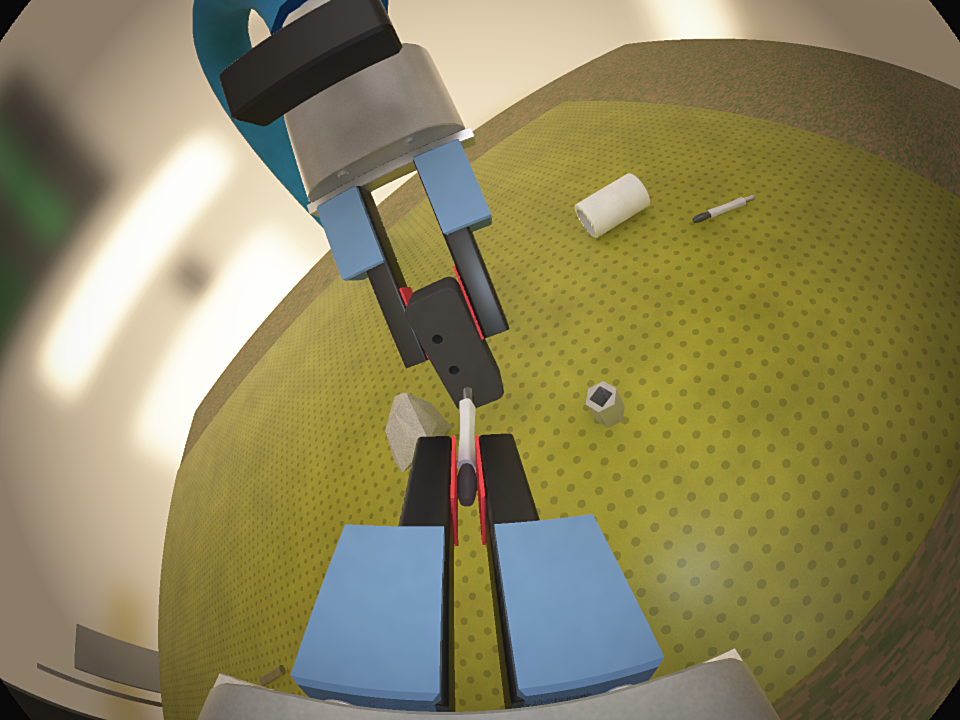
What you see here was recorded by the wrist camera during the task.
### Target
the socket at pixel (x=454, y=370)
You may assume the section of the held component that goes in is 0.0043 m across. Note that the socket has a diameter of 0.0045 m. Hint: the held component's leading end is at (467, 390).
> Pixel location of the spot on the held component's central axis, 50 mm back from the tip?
(466, 471)
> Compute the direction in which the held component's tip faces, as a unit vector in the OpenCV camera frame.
[-0.02, -0.49, 0.87]
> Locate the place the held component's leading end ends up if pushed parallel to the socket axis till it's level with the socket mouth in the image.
(467, 385)
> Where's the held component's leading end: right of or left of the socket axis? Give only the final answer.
Right
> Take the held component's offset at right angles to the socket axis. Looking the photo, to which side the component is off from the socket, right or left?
Right
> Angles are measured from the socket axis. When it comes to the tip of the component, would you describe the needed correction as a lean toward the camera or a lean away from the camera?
Away
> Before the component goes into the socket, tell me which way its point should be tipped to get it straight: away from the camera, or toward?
Away
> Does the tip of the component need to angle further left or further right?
Further left
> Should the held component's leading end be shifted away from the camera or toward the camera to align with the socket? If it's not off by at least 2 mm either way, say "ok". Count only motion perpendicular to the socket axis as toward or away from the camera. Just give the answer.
Toward
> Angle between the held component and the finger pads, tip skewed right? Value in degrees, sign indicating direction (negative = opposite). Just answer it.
2
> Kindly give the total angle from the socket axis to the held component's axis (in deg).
2 degrees
